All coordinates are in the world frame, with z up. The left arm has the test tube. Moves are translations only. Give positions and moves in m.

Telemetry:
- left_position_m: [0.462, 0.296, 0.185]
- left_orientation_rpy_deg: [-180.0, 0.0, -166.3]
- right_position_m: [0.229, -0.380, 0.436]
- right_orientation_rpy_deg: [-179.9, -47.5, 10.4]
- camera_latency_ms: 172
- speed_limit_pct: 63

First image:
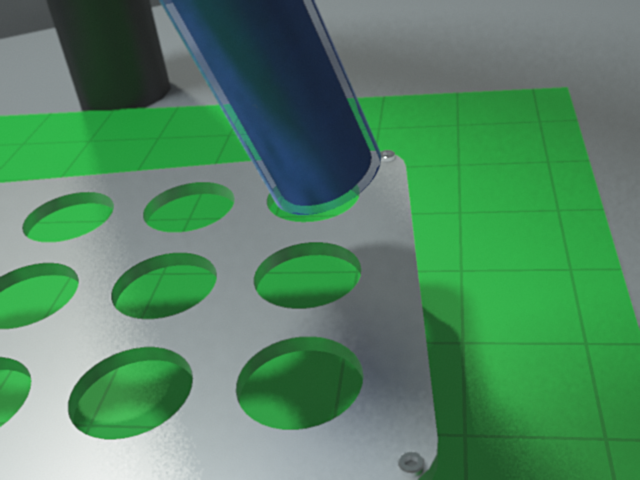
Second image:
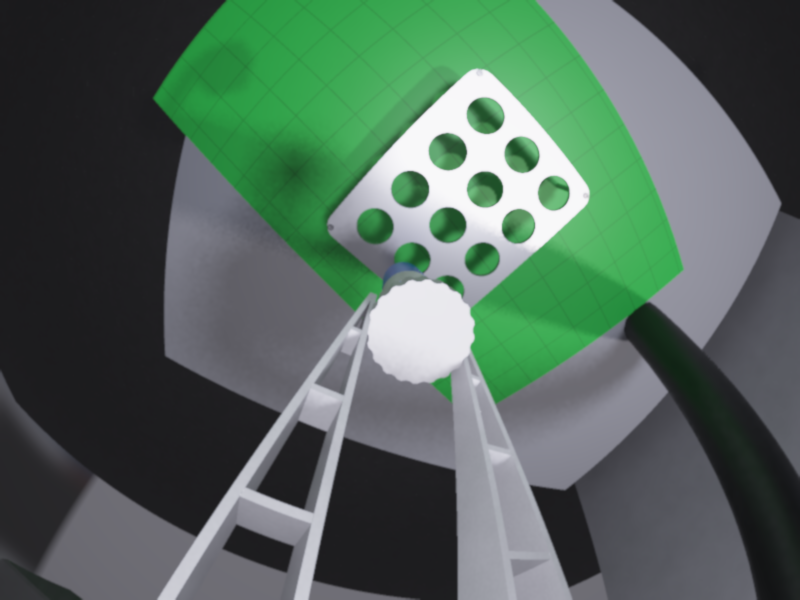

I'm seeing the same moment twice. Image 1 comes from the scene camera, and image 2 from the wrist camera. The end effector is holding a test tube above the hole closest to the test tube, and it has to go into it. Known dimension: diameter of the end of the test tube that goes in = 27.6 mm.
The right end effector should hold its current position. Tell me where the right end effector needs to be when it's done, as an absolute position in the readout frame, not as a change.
[0.229, -0.380, 0.436]
